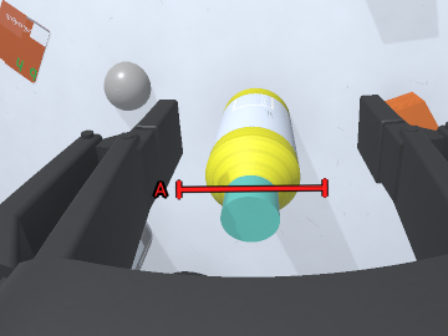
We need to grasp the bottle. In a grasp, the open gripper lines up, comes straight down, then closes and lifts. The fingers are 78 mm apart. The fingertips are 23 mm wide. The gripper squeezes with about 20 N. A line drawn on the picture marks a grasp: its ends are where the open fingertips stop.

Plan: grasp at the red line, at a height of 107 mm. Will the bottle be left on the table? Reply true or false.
false
